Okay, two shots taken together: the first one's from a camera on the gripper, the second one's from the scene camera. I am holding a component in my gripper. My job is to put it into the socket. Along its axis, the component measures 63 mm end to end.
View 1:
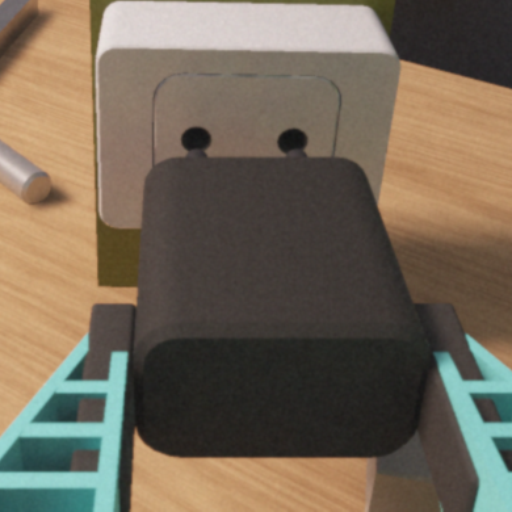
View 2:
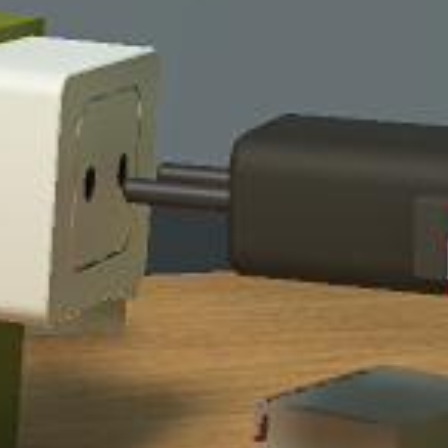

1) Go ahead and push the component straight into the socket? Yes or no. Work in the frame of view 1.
Yes. It's lined up and straight, so slide it straight in.

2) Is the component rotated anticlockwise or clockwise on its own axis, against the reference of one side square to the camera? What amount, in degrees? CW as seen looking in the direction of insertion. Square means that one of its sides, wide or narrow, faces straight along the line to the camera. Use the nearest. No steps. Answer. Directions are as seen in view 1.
clockwise, 9°

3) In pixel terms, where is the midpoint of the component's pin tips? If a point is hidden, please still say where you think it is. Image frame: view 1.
[246, 157]

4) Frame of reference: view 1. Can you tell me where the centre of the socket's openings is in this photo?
[244, 140]

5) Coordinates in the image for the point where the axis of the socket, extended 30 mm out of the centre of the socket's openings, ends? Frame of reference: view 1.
[256, 231]

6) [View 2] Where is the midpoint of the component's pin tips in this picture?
[142, 182]

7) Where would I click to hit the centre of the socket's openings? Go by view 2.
[106, 177]

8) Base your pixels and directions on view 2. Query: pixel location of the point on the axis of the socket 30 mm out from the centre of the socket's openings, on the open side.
[285, 199]

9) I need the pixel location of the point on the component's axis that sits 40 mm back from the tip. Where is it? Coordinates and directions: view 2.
[386, 203]

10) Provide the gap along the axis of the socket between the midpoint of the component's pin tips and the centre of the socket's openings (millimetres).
6 mm

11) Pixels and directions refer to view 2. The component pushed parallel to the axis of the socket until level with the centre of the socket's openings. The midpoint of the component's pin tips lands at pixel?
[106, 177]

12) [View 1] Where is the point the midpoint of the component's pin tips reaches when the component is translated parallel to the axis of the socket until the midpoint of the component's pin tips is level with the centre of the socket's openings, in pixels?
[244, 141]
